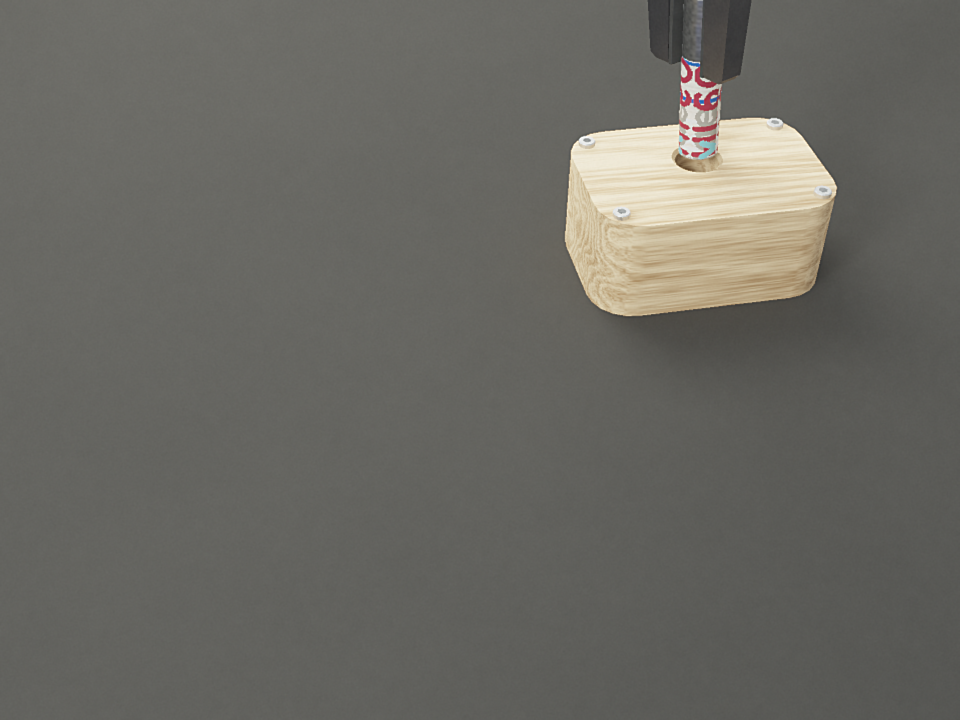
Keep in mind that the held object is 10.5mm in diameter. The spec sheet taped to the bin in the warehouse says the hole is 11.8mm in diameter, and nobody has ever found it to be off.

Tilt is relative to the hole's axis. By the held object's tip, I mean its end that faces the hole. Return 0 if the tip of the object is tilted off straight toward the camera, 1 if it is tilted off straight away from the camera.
0
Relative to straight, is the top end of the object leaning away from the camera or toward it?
It leans 4.7 degrees away from the camera.
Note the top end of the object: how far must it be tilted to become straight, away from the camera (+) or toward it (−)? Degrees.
-4.7°
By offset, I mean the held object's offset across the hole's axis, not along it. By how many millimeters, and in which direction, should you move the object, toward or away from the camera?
2.2 mm toward the camera
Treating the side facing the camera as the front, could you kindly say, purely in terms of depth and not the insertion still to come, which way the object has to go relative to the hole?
Toward the front
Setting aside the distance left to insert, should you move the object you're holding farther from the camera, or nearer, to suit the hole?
Nearer
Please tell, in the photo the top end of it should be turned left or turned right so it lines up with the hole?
right
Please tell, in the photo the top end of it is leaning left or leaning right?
left
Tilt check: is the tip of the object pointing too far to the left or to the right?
right
